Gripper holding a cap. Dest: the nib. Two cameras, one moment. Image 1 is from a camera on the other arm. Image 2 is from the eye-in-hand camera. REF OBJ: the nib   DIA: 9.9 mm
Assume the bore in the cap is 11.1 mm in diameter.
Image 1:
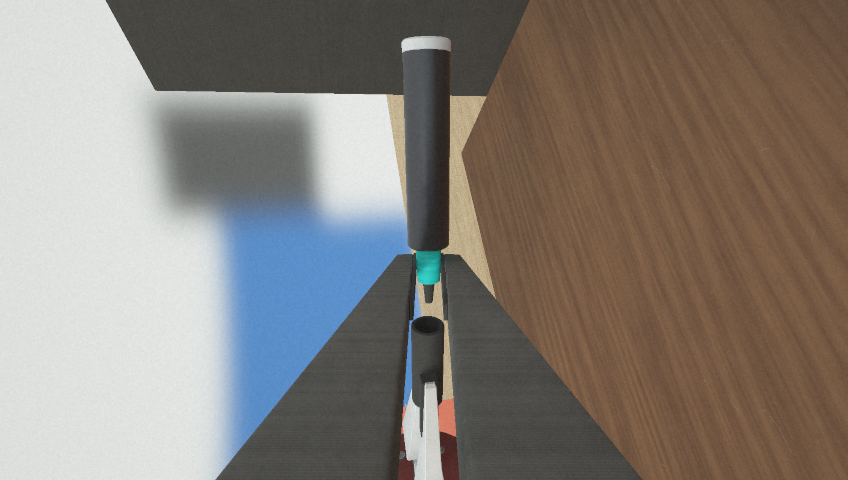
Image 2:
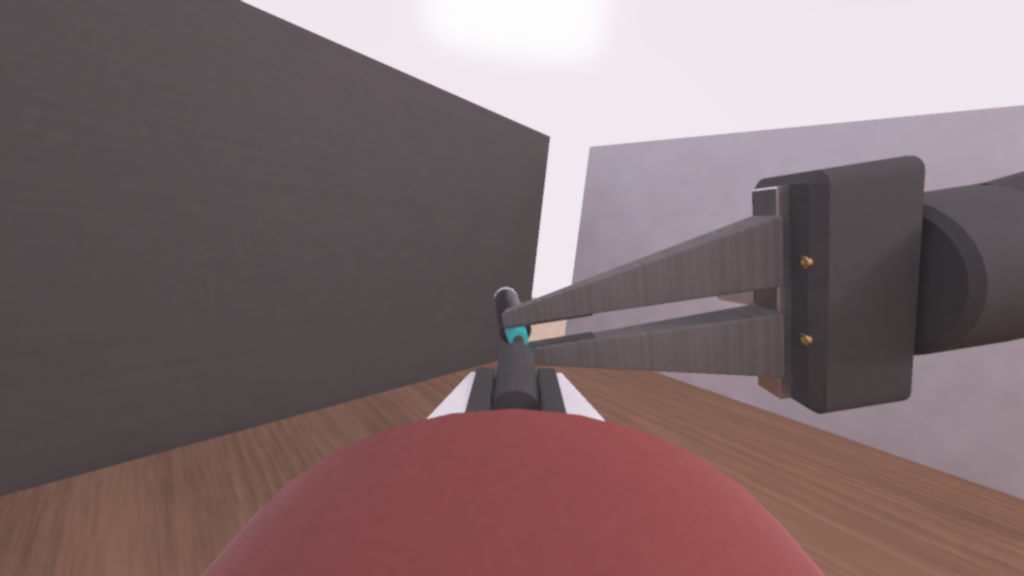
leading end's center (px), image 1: (427, 324)
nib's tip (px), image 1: (428, 301)
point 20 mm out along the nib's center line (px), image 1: (429, 345)
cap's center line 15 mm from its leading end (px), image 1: (427, 353)
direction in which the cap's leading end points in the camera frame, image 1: [0.00, -0.92, -0.40]
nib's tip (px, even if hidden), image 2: (520, 347)
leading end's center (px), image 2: (516, 358)
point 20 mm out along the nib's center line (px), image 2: (526, 366)
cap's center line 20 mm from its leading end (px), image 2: (515, 381)
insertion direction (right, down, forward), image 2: [-0.08, -0.19, 0.98]
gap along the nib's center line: 12.2 mm
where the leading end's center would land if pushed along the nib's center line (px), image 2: (513, 347)
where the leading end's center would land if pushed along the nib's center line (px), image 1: (427, 298)
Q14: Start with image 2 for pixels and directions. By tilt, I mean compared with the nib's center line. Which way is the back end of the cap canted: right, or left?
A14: It's canted left.
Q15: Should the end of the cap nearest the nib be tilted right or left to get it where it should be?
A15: left
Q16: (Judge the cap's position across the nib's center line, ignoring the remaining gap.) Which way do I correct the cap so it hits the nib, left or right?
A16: right
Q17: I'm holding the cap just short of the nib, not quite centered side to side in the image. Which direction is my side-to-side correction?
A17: Rightward.
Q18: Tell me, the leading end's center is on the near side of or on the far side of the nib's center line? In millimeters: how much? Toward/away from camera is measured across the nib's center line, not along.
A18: 1.0 mm to the near side
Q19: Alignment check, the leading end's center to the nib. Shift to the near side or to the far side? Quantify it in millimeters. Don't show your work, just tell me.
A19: 1.0 mm to the far side
